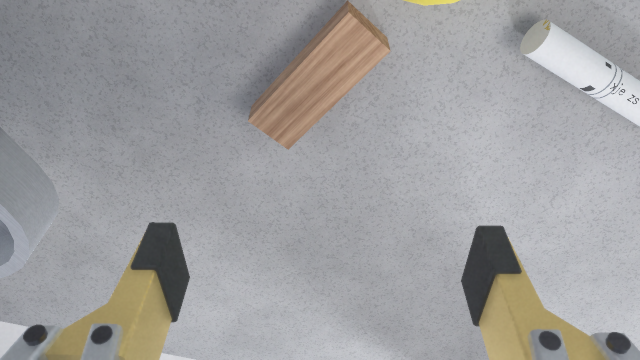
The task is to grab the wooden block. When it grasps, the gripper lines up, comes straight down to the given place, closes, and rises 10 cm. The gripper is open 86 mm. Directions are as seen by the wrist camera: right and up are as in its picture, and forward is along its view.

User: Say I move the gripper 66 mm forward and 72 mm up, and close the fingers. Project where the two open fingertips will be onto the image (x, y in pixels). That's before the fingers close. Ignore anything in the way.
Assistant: (226, 67) and (420, 68)

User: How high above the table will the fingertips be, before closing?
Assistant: 9 mm

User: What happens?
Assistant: It's held firmly, and lifts cleanly.

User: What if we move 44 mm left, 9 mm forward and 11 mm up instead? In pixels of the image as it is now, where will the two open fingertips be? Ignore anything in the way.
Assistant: (56, 212) and (322, 214)

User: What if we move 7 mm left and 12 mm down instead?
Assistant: (161, 291) and (445, 294)

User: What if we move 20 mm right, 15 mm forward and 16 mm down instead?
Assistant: (256, 291) and (513, 294)

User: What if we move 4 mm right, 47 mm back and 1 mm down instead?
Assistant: (133, 294) and (559, 299)

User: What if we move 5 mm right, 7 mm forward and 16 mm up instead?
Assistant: (205, 196) and (476, 199)

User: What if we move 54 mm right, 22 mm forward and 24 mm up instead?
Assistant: (355, 173) and (602, 175)

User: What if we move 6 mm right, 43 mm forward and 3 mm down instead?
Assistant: (229, 241) and (447, 243)
